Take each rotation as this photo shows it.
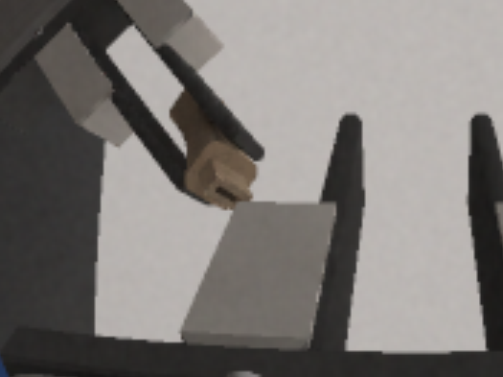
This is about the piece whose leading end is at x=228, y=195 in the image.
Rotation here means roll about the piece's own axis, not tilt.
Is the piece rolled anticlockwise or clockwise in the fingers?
Anticlockwise
